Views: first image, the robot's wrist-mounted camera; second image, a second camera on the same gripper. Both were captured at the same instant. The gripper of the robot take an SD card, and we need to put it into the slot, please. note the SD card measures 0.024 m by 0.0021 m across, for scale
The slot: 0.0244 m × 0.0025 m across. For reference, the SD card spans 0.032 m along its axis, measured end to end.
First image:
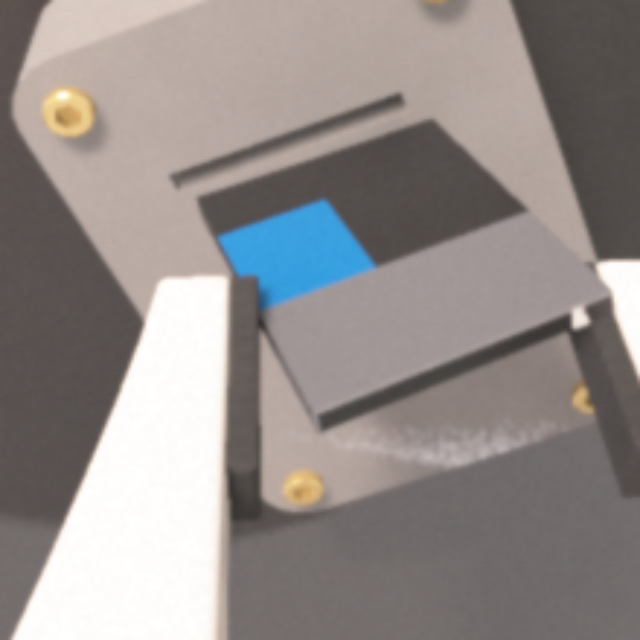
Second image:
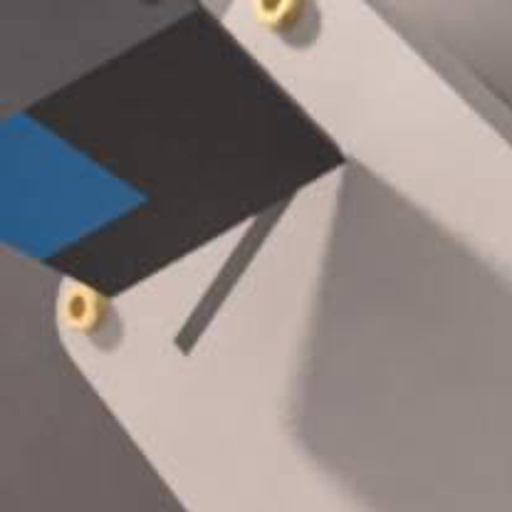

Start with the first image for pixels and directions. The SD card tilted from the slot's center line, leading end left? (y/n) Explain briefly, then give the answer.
Leading end at (319, 164)
30 mm back along its center line: (459, 345)
If it were straight, that would be at (339, 403)
The difference has a component of 123.7 px right
At about 13.73 px/mm, that's 123.7 / 13.73 = 9.0 mm
Its back end leans asin(9.0 / 30) = 17° that way, so its leading end points left
=> Yes
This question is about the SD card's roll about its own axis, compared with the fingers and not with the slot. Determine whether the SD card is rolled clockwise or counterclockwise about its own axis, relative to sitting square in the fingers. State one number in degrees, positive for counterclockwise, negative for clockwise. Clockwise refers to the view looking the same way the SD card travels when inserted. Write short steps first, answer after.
Across its leading end, its midline runs from (198, 205) to (432, 126)
Square in the fingers, that would run from (195, 186) to (433, 144)
So it's rolled about 10° counterclockwise
=> +10
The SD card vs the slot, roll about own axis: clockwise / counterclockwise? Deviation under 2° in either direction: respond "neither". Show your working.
Across its leading end, its midline runs from (198, 205) to (432, 126)
Matched to the slot, that would run from (207, 228) to (426, 103)
So it's rolled about 13° clockwise
=> Clockwise
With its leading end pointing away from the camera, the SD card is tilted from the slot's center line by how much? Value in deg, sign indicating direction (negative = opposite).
+7
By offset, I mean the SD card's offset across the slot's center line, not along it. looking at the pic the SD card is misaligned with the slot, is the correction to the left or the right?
to the left
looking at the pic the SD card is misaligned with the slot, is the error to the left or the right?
to the right
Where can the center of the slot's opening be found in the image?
(288, 143)
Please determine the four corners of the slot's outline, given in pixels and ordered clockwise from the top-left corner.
(168, 175), (400, 91), (409, 112), (179, 193)
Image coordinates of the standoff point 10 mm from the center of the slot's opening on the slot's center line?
(290, 205)
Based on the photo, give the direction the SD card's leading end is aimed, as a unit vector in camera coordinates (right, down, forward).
[-0.39, -0.39, 0.84]
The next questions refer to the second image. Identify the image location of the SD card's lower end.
(227, 222)
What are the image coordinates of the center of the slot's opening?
(245, 251)
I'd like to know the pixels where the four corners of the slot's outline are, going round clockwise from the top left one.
(307, 137), (323, 154), (186, 358), (172, 341)
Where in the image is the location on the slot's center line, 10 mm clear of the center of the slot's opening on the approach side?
(143, 224)
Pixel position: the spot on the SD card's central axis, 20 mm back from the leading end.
(33, 79)
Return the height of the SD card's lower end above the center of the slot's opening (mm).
4.1 mm
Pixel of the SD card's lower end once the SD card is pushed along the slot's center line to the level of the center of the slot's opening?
(265, 233)
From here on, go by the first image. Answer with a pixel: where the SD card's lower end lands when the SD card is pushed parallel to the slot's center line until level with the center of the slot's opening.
(317, 140)
